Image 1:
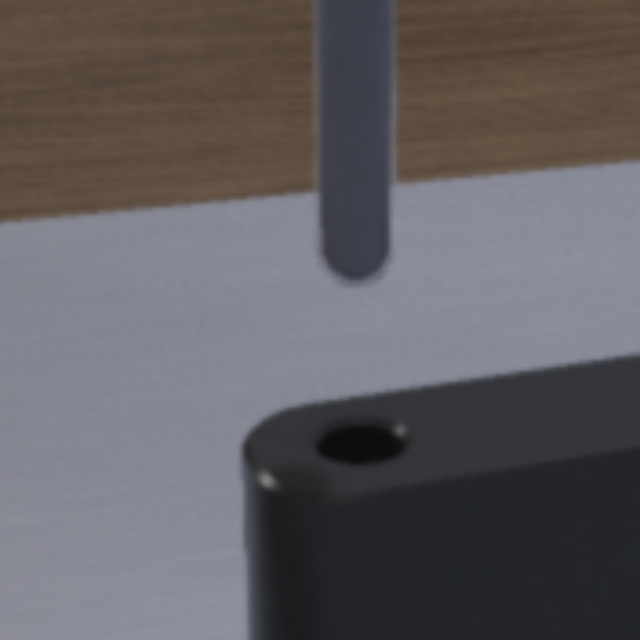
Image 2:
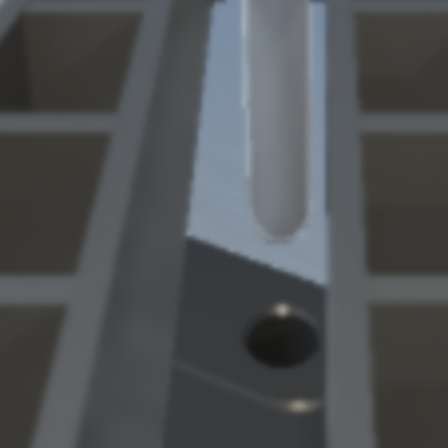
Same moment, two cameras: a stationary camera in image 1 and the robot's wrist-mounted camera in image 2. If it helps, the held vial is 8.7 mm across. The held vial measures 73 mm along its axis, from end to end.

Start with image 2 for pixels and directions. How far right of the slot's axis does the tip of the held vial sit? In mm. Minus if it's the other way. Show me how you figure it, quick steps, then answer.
Tip at [280, 235], slot at [282, 336]
Gap along the axis ≈ 19.2 mm
Pushed straight in, it lands at [282, 340]
Its miss has a component of 0.7 px left
Scale that way ≈ 7.03 px/mm
Offset = 0.7 / 7.03 = 0.1 mm
Final answer: -0.1
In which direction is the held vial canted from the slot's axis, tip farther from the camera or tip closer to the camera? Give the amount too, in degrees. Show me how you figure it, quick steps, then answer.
If it were straight, the held vial would be seen about 48° from end-on
It's seen about 48° from end-on
Its tail end leans 48 - 48 = 0°
Final answer: 0°
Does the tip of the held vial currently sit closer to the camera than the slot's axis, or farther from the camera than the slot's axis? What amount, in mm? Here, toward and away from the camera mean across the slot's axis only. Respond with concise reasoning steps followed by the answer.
Image 2: tip at [280, 235], slot at [282, 336]
Image 1: tip at [355, 283], slot at [360, 440]
Let g be the gap along the axis, d the offset away from image 2's camera, and s the offset to the right in image 2
s ≈ -0.1 mm
In image 2 it looks 12.8 mm out along the axis: 0.69 g + 0.72 d = 12.8
In image 1 it looks 17.2 mm out along the axis: 0.88 g - 0.34 d - 0.34 s = 17.2
Solving: g = 19.2 mm, d = -0.7 mm
Final answer: closer, 0.7 mm
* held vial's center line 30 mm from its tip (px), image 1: [354, 25]
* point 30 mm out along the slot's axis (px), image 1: [359, 195]
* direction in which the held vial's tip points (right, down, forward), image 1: [-0.06, 0.90, 0.43]
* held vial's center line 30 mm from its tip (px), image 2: [277, 49]
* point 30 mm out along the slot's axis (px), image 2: [280, 167]
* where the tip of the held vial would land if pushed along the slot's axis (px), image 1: [356, 437]
